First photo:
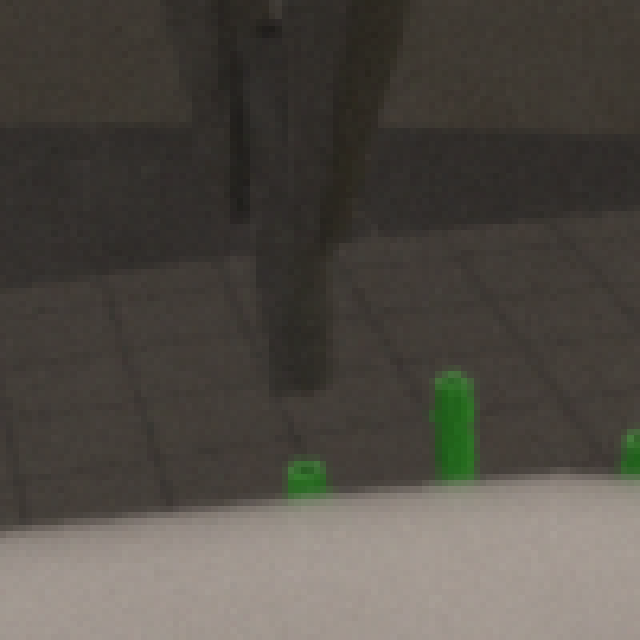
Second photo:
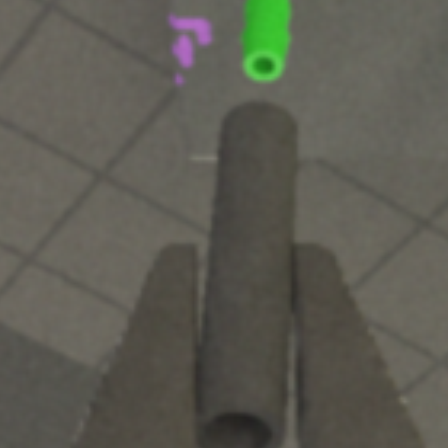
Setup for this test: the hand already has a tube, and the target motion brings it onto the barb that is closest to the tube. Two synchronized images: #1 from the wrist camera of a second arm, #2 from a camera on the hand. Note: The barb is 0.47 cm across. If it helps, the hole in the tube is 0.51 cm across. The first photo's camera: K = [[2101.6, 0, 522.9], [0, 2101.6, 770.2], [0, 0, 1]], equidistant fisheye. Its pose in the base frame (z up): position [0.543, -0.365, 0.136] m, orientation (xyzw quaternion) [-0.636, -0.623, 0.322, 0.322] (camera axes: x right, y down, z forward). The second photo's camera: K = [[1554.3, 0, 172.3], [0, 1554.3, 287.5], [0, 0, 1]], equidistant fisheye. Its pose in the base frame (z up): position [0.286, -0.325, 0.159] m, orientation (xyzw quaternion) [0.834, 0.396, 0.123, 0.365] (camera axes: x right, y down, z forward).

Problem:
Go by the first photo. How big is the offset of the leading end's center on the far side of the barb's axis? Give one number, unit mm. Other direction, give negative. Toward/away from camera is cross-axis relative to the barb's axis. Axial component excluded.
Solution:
0
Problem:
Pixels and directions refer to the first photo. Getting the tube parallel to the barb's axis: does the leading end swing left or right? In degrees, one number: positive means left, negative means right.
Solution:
0
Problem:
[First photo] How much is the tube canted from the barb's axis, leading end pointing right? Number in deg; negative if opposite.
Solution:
0
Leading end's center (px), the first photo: (300, 379)
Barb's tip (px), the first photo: (305, 468)
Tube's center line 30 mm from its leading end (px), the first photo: (282, 91)
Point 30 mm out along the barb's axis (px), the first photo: (287, 190)
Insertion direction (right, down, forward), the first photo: [0.01, 0.81, 0.58]
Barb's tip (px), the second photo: (263, 65)
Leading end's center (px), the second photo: (259, 129)
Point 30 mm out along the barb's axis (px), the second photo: (248, 284)
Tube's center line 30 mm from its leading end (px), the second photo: (242, 373)
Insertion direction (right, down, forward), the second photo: [0.08, -0.71, 0.70]
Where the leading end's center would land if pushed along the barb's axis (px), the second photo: (263, 65)
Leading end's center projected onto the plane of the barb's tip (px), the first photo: (306, 468)
